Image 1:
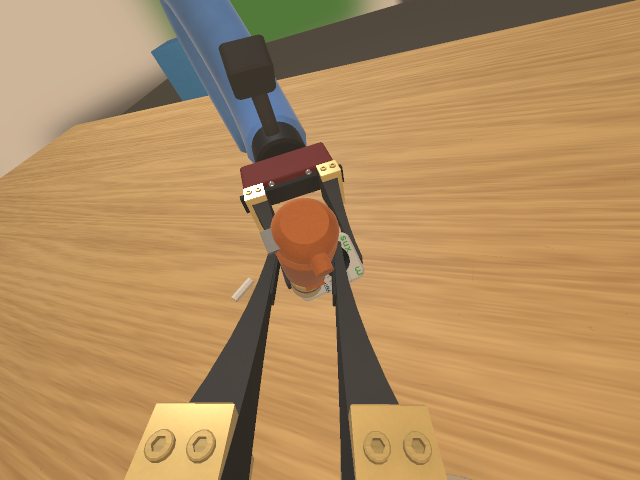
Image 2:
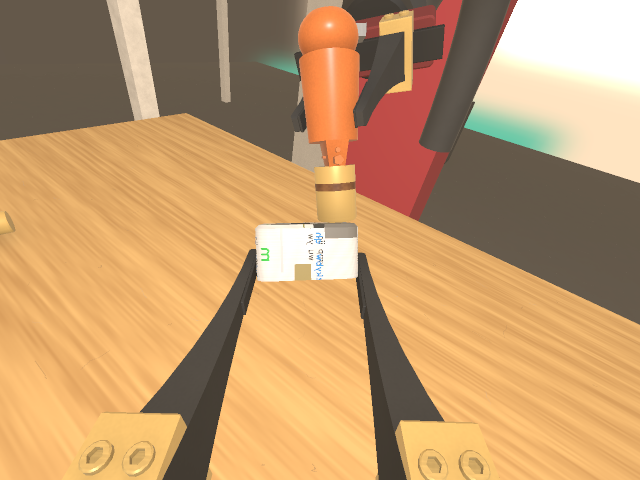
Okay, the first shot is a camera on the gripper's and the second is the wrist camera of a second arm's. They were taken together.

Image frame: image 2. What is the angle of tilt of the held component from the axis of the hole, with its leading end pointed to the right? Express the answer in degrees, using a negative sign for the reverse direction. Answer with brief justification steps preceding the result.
Leading end at (336, 218)
50 mm back along its center line: (331, 105)
If it were straight, that would be at (335, 111)
The difference has a component of 5.6 px to the left
At about 2.22 px/mm, that's 5.6 / 2.22 = 2.5 mm
Its tail end leans asin(2.5 / 50) = 3° that way, so its leading end points to the right
So: 3

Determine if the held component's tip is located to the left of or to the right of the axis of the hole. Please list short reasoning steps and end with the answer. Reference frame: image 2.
Leading end at (336, 218), hole at (292, 223)
Gap along the axis ≈ 1.8 mm
Pushed straight in, it lands at (337, 222)
Its miss has a component of 45.0 px to the right
Scale that way ≈ 2.14 px/mm
Offset = 45.0 / 2.14 = 21.0 mm
So: Right

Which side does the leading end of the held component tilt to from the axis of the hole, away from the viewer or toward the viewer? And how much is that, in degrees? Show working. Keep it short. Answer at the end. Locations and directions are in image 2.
If it were straight, the held component would be seen about 89° from end-on
It's seen about 79° from end-on
Its tail end leans 89 - 79 = 10° toward the viewer, so its leading end points away from the viewer
So: Away, 10°

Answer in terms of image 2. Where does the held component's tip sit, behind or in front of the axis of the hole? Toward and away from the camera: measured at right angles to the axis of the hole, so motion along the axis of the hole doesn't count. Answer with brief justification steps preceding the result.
Leading end at (336, 218), hole at (292, 223)
Gap along the axis ≈ 1.8 mm
Pushed straight in, it lands at (337, 222)
Its miss has a component of 0.4 px away from the viewer
Scale that way ≈ 0.06 px/mm
Offset = 0.4 / 0.06 = 6.7 mm
So: Behind
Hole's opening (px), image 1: (334, 260)
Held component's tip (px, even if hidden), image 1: (306, 282)
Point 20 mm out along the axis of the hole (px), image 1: (338, 255)
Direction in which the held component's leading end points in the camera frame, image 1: [-0.03, 0.39, 0.92]
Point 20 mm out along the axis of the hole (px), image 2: (290, 179)
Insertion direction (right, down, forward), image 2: [0.02, 1.00, 0.09]
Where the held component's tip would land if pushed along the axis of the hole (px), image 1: (306, 283)
